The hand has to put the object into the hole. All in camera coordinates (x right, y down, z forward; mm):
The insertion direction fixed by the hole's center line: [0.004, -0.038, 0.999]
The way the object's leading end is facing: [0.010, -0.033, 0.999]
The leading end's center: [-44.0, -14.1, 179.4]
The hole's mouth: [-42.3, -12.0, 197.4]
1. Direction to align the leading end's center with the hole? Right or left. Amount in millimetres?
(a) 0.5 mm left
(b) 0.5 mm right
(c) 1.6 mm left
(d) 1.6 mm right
d

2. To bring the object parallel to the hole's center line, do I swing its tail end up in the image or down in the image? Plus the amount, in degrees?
0.3° down

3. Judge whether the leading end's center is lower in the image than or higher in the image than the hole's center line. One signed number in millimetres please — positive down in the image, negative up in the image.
-2.7
